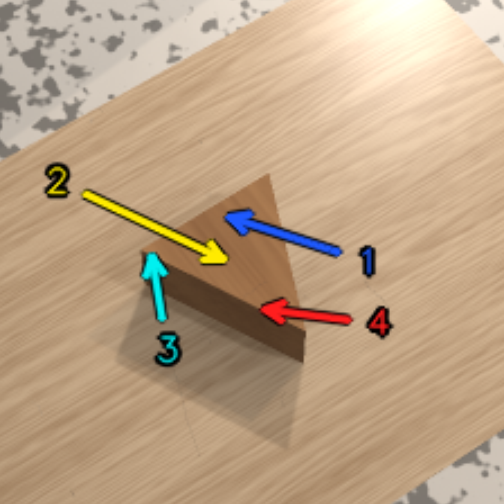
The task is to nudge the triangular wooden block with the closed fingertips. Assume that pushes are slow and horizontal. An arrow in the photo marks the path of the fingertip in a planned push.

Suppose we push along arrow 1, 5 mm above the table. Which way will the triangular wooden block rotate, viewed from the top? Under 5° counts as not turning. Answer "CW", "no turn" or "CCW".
CCW
